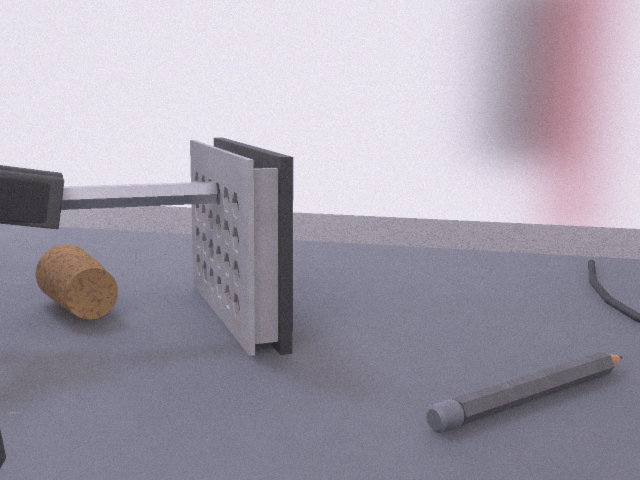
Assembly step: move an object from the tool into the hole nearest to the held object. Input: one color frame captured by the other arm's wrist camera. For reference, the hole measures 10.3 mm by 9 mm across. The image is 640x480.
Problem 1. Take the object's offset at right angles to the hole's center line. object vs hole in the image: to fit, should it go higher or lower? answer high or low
low
